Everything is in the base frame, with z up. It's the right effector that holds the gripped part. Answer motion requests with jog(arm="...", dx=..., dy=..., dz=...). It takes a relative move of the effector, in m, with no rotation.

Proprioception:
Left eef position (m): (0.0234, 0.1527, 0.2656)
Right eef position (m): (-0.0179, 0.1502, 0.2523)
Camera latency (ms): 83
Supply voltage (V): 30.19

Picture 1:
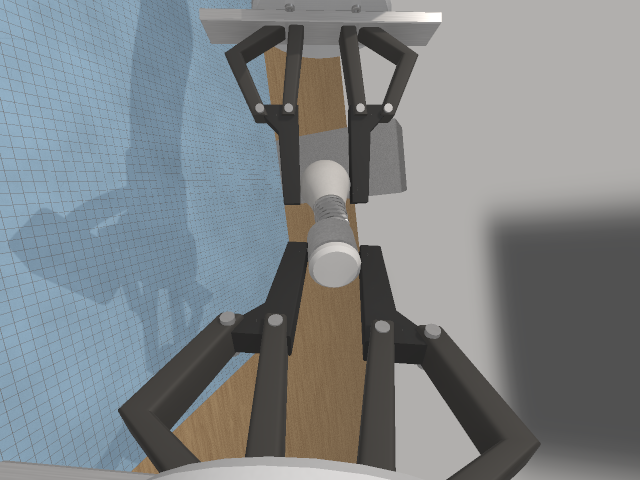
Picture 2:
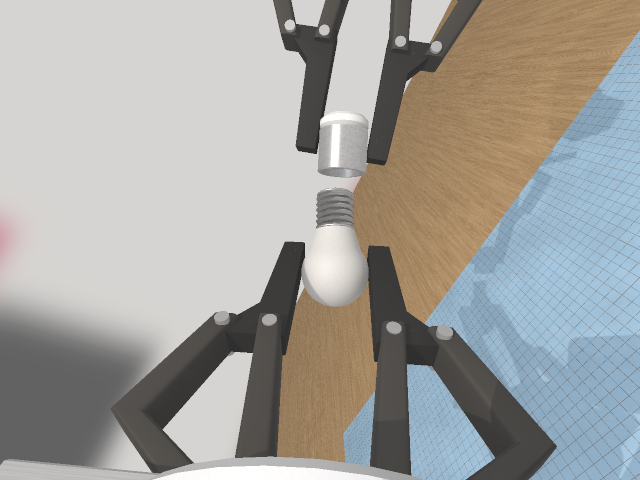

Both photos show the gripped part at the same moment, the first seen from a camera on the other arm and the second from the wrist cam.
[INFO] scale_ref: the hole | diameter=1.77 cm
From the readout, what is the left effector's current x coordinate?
0.0234
